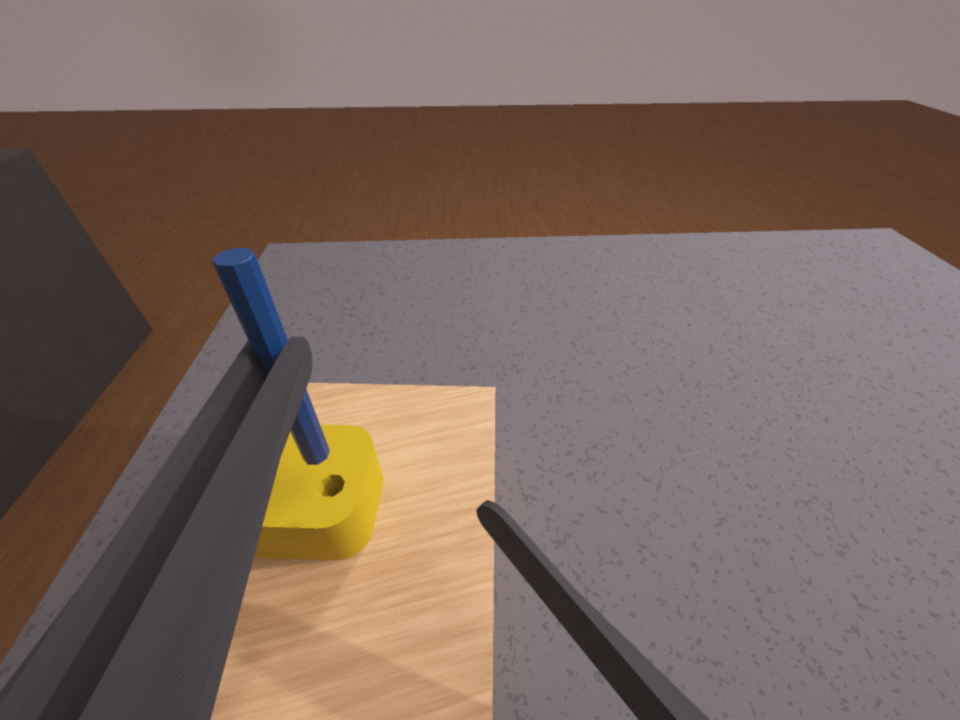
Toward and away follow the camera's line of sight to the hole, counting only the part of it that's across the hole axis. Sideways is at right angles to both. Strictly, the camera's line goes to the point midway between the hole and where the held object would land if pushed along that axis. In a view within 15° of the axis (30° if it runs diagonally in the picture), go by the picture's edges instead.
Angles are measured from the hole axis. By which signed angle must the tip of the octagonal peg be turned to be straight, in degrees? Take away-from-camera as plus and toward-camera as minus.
+2°

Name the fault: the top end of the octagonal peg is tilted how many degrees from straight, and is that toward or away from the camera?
2 degrees away from the camera

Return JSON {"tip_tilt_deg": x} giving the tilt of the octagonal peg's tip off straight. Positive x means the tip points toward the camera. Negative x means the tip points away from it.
{"tip_tilt_deg": 2}
